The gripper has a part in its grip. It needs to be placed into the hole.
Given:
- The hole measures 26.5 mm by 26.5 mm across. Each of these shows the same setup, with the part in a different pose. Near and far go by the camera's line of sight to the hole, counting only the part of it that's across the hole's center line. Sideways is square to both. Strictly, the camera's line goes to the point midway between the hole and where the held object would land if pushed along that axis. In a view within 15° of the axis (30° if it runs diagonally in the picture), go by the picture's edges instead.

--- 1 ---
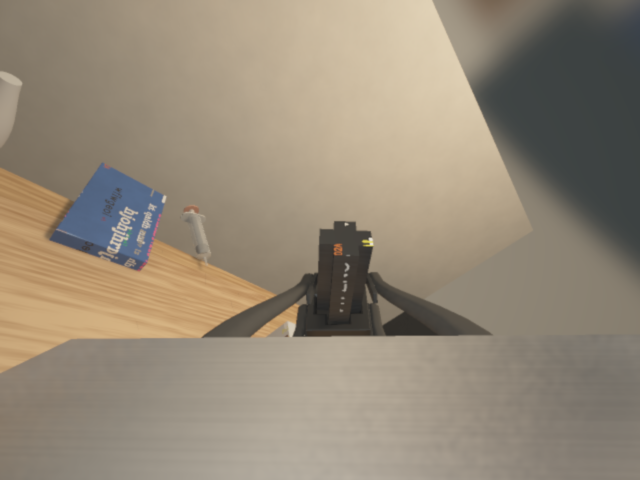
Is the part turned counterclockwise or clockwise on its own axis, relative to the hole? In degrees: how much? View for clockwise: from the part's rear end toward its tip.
0°
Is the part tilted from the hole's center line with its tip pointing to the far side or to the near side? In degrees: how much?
0°
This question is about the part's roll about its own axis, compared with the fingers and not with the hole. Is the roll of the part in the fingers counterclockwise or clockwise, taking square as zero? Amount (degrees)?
0°
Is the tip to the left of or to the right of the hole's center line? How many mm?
0 mm
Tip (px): (338, 302)
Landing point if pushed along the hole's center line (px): (338, 304)
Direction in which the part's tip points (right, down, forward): [-0.03, 0.76, 0.65]

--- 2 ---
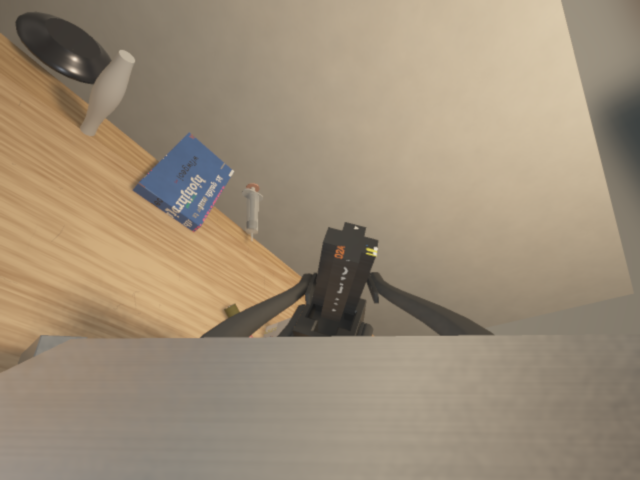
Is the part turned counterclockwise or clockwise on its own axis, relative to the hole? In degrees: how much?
Counterclockwise, 7°
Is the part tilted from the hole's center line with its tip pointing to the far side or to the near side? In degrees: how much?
Far side, 3°
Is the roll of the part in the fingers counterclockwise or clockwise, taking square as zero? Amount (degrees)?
Clockwise, 13°
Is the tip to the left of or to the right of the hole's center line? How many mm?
Right, 2 mm
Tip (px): (334, 301)
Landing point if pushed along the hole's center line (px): (334, 310)
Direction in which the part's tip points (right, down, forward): [-0.12, 0.71, 0.70]

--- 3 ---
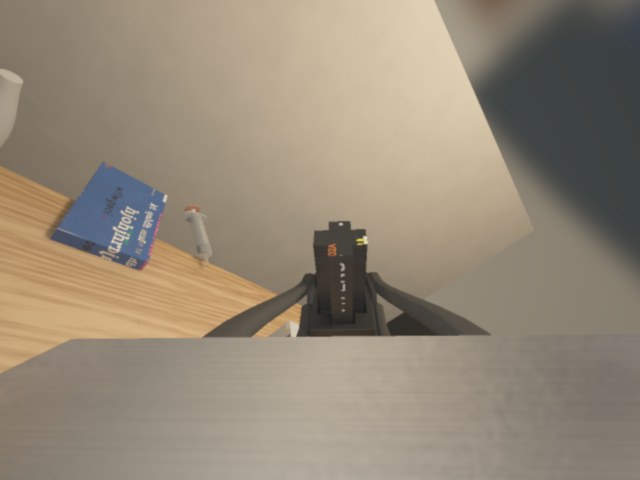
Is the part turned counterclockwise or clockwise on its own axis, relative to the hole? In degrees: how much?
0°
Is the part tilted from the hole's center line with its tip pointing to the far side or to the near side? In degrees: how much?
0°
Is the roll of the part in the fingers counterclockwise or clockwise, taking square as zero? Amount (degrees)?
0°
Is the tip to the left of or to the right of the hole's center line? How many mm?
0 mm
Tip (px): (341, 302)
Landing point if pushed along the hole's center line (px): (341, 303)
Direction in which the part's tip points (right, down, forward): [0.06, 0.76, 0.65]

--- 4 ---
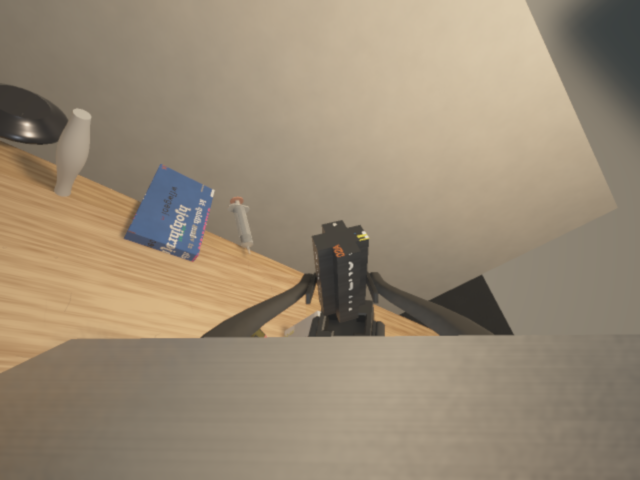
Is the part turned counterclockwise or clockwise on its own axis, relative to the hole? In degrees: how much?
Counterclockwise, 27°
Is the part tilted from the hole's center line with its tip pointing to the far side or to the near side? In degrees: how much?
Near side, 5°
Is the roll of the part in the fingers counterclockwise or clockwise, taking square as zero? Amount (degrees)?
Counterclockwise, 18°
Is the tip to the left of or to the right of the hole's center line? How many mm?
Right, 1 mm
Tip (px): (341, 302)
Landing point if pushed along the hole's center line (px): (346, 323)
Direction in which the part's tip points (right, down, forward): [0.06, 0.76, 0.65]

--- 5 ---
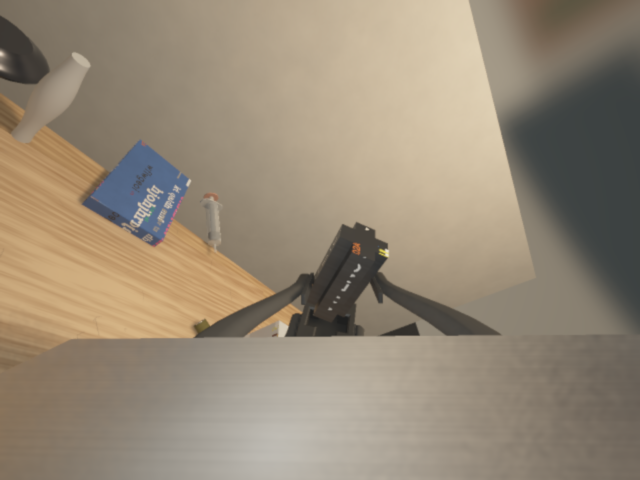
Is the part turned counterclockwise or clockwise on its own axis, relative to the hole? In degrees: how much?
0°
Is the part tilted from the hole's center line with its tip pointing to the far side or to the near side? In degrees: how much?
Near side, 3°
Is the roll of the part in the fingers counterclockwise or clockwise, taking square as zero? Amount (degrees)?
Clockwise, 9°
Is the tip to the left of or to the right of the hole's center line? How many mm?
Left, 3 mm
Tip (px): (325, 301)
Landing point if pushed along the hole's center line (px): (322, 325)
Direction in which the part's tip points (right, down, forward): [-0.36, 0.71, 0.60]

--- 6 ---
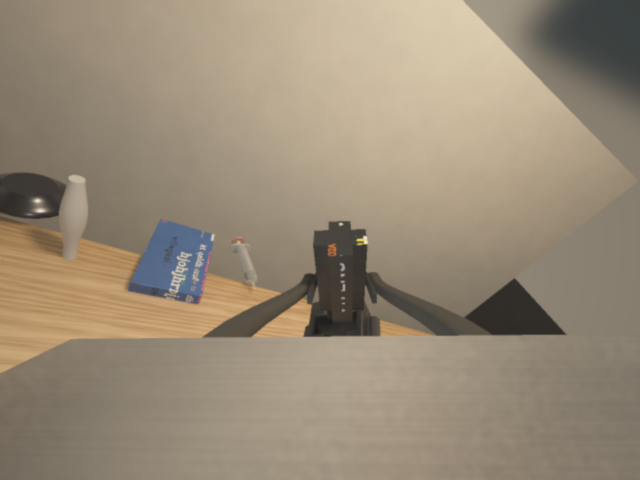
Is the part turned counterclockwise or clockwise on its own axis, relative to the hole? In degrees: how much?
Counterclockwise, 4°
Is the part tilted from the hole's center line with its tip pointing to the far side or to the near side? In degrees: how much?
Far side, 8°
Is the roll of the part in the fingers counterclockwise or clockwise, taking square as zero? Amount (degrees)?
0°
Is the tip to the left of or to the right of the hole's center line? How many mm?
Right, 9 mm
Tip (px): (341, 302)
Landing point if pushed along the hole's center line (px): (348, 316)
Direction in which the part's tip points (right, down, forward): [0.06, 0.76, 0.65]

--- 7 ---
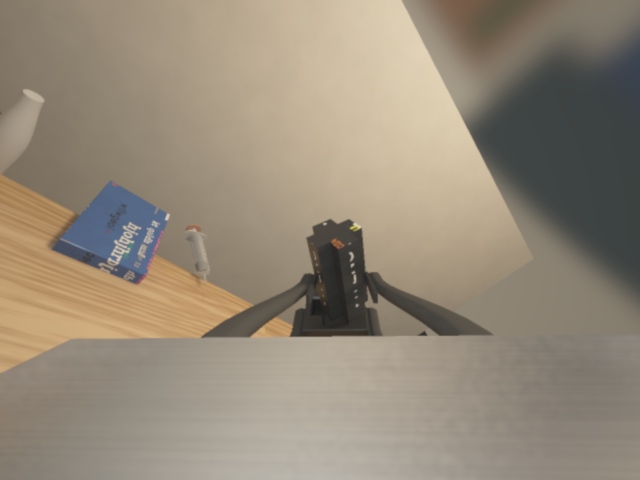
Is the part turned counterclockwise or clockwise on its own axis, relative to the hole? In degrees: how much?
Counterclockwise, 32°
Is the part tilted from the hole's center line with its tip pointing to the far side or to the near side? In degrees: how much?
Far side, 1°
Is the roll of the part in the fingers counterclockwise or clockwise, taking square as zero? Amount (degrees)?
Counterclockwise, 32°
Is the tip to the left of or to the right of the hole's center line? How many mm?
Right, 6 mm
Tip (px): (345, 304)
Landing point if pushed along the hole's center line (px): (345, 306)
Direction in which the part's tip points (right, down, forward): [0.15, 0.82, 0.56]

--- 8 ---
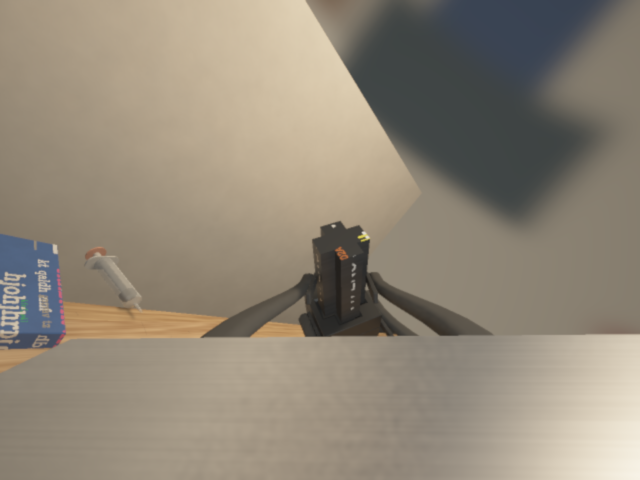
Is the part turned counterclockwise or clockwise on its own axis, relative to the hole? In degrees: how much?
0°
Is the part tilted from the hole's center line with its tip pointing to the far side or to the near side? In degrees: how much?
0°
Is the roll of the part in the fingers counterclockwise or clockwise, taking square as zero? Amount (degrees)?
Counterclockwise, 23°
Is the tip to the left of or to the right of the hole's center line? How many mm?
0 mm
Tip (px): (341, 302)
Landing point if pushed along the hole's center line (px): (341, 302)
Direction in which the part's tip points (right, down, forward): [0.05, 0.73, 0.68]
